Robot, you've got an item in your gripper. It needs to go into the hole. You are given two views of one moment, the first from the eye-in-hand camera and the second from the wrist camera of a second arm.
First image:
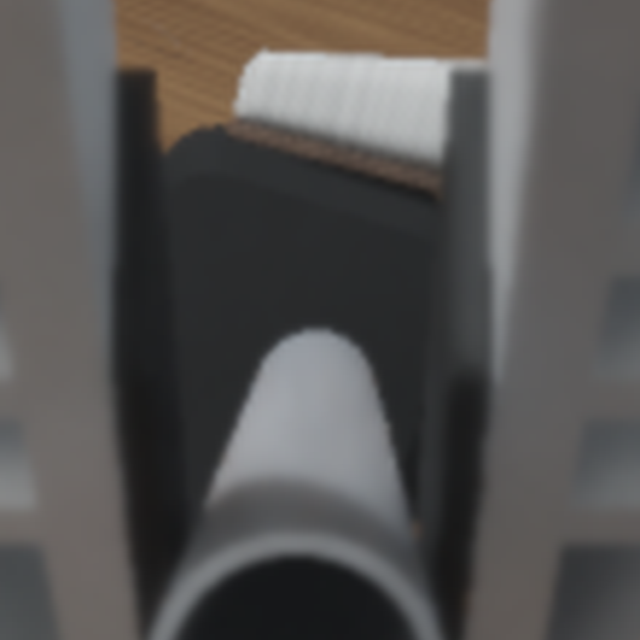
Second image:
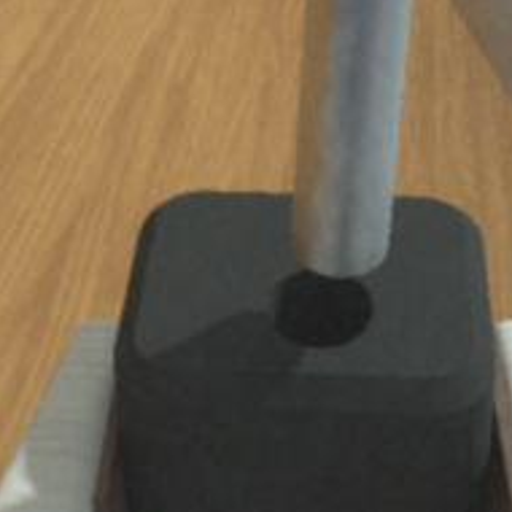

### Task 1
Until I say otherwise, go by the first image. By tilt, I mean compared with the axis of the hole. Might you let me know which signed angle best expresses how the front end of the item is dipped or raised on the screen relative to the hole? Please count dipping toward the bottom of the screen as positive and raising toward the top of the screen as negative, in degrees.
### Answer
+3°
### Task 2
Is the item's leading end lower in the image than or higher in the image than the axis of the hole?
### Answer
Higher
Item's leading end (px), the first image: (315, 393)
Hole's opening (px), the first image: (316, 406)
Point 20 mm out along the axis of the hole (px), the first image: (316, 440)
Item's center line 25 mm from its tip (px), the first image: (314, 413)
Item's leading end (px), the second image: (339, 241)
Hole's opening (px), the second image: (320, 306)
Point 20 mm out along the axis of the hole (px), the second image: (320, 139)
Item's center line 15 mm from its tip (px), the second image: (349, 109)
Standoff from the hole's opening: 7.6 mm
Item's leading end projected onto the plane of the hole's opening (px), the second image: (338, 302)
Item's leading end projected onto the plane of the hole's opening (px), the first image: (315, 382)
